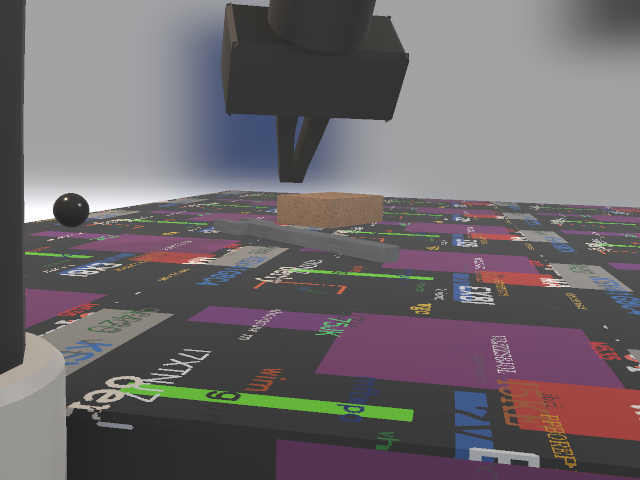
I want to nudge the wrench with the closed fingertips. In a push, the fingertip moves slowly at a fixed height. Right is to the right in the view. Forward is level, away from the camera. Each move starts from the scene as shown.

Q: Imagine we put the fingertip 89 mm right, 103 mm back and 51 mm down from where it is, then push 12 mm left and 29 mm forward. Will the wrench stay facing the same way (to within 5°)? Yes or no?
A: Yes

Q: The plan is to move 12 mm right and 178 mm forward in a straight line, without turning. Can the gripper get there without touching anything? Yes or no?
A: Yes

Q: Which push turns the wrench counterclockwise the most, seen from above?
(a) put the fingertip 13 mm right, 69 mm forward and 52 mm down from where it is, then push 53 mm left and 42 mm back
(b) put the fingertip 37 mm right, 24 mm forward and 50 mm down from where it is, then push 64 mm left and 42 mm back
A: (a)
